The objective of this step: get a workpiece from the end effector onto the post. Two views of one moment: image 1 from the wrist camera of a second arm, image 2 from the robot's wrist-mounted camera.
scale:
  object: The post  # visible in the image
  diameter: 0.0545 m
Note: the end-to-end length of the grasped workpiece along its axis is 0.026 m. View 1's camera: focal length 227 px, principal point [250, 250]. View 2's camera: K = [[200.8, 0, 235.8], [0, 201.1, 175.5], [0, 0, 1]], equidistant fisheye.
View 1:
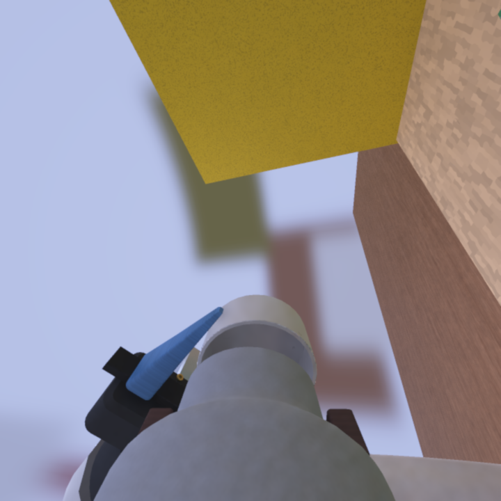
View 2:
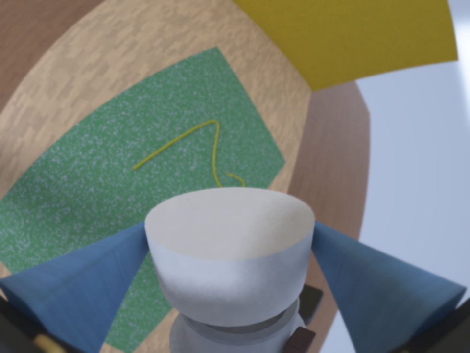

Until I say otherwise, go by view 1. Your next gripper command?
Shift the workpiece 2.4 mm left and 2.1 mm closer to the camera. Then guide it straight on.
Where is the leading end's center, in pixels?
[256, 373]
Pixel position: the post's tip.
[250, 399]
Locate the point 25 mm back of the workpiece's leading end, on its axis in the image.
[257, 340]
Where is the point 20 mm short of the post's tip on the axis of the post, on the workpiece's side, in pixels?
[251, 363]
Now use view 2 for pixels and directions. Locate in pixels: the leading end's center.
[231, 268]
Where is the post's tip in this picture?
[239, 294]
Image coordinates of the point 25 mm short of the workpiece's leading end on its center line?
[229, 213]
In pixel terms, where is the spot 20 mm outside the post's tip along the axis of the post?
[239, 260]
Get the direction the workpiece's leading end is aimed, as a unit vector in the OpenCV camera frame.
[0.02, 0.98, 0.22]
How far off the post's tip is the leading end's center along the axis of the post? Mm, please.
15.8 mm
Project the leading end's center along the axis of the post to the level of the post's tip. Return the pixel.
[232, 294]
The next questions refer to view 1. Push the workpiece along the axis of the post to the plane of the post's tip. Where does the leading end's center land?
[255, 403]
